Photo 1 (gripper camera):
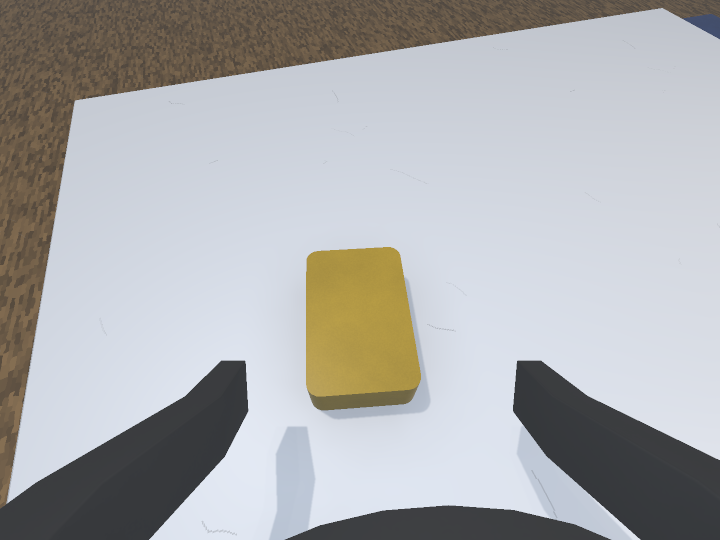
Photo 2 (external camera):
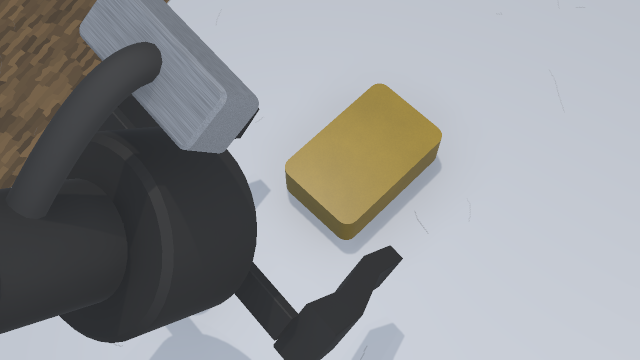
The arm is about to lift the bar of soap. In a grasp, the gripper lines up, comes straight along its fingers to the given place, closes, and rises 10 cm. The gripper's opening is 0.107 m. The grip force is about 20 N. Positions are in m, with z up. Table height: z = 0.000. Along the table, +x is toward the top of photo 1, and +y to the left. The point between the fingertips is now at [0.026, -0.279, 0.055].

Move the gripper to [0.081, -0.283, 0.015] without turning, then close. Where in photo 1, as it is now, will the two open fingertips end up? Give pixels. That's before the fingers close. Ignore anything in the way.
[286, 313] and [473, 313]

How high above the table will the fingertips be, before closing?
0.015 m

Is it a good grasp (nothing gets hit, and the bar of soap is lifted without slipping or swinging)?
Yes.
